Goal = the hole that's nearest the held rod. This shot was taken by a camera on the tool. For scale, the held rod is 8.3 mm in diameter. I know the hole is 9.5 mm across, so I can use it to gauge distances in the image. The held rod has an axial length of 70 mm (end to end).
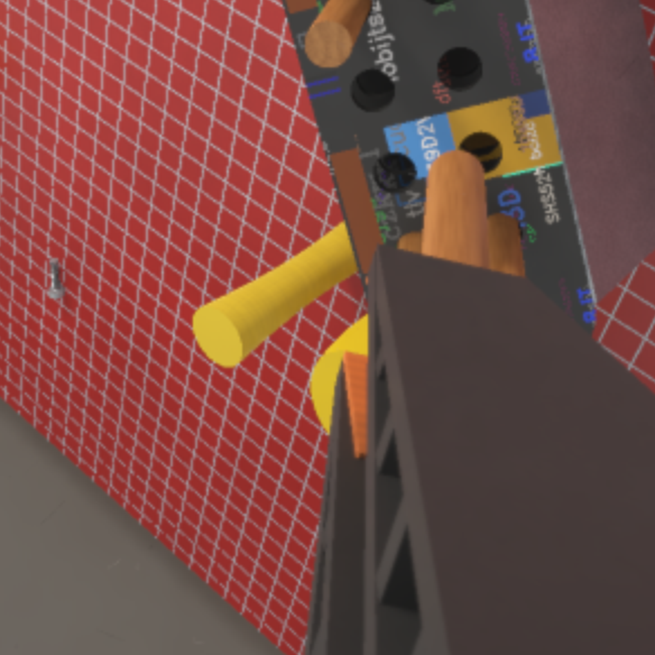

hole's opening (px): (459, 69)
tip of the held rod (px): (456, 177)
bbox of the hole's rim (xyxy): [437, 46, 482, 91]
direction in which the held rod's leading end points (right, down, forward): [0.13, -0.32, 0.94]
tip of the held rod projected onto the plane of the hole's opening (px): (456, 68)
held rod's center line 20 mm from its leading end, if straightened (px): (455, 221)
